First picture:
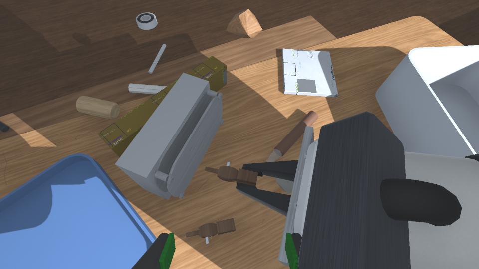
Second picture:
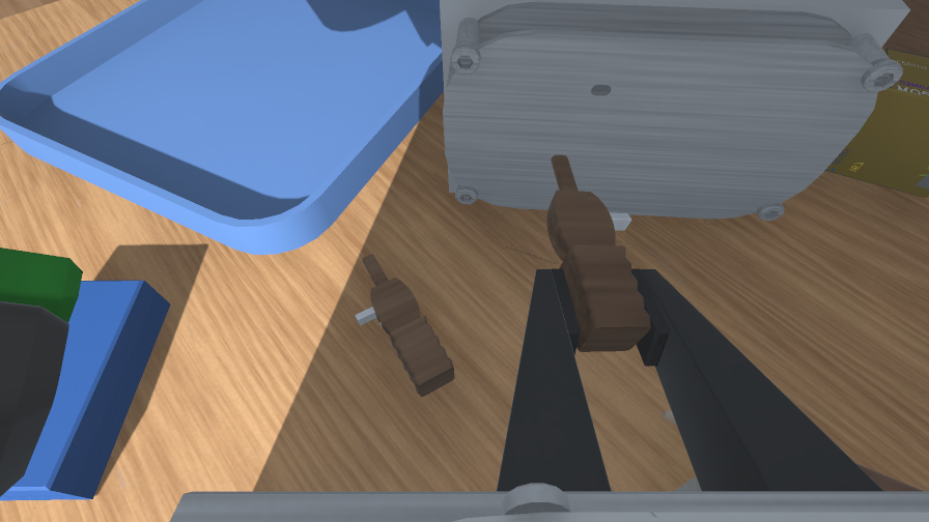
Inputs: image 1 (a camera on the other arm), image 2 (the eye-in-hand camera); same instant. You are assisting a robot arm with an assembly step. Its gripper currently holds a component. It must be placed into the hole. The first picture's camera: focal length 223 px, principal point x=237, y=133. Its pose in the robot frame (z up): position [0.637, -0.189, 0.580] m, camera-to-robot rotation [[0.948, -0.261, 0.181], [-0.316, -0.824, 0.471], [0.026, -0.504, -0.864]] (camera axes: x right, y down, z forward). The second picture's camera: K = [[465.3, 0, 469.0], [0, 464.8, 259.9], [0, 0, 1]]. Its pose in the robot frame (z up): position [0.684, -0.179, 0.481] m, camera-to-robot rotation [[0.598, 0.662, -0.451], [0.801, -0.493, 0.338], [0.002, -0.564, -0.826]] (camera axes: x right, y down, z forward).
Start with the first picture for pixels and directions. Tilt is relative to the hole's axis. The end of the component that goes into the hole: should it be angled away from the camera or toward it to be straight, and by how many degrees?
Away from the camera, 2°
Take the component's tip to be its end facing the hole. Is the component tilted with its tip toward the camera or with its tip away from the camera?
It's tilted 2° with its tip toward the camera.
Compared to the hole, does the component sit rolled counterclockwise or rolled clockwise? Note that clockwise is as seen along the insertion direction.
Clockwise
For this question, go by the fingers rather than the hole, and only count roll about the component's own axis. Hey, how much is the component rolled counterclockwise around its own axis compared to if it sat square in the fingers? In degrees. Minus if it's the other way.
-9
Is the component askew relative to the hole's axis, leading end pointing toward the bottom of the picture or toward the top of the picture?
Down
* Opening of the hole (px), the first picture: x=191, y=149
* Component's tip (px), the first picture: x=205, y=168
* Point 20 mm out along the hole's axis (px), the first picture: x=213, y=158
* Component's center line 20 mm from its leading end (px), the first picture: x=229, y=174
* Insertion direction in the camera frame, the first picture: [-0.92, -0.34, 0.17]
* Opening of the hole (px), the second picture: x=601, y=90
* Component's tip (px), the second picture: x=559, y=158
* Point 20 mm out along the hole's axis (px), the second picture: x=610, y=154
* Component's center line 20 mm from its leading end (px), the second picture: x=581, y=233
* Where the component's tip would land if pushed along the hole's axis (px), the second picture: x=556, y=108
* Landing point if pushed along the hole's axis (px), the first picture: x=186, y=161
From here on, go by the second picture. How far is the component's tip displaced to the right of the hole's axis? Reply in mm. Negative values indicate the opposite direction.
-10
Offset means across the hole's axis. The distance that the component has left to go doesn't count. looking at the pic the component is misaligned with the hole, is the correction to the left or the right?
to the right
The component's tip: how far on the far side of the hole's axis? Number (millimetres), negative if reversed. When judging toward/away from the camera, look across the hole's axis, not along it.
2
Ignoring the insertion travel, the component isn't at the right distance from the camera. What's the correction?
Bring it closer to the camera.
